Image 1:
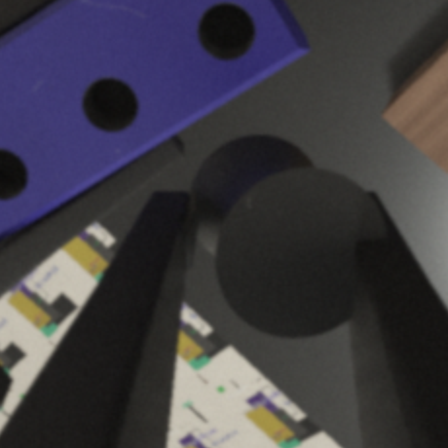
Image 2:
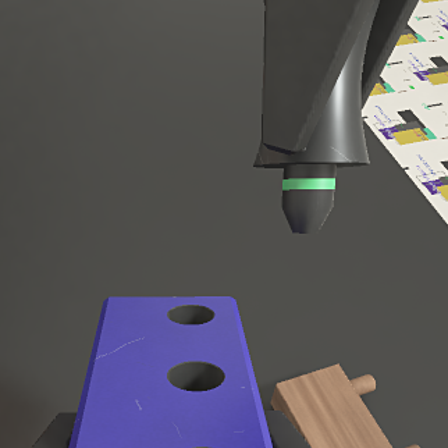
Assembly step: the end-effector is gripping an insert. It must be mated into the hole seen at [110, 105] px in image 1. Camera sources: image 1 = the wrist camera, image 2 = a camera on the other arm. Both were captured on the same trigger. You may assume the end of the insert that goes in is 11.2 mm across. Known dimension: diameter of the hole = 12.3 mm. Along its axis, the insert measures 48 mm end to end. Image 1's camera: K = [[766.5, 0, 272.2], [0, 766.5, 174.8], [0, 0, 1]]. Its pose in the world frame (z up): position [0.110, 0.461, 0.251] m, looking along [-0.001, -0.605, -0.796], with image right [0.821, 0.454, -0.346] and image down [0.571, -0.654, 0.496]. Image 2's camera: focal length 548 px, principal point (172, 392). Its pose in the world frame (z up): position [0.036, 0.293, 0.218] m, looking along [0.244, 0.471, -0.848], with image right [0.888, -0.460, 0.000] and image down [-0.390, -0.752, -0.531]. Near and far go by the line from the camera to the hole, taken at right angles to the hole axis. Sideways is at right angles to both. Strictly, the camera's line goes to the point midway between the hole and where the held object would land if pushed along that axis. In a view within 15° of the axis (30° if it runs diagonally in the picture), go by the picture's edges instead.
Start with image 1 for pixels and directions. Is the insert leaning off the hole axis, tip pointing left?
yes
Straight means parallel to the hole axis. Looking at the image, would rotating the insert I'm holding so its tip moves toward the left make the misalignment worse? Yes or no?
Yes
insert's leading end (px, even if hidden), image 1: (243, 186)
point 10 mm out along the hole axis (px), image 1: (101, 115)
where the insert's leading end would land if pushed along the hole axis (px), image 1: (246, 150)
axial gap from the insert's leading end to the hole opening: 25.1 mm
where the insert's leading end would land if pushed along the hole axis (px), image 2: (292, 332)
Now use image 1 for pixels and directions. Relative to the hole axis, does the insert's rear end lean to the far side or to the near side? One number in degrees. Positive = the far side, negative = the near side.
-12
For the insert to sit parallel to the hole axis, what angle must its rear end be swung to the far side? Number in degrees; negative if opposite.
12
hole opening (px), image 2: (195, 375)
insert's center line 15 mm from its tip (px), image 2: (310, 160)
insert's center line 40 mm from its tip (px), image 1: (290, 240)
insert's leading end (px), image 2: (305, 232)
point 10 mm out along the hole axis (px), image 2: (196, 335)
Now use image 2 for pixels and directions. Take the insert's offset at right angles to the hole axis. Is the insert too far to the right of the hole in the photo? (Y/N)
Y
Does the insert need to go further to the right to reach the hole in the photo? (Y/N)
N
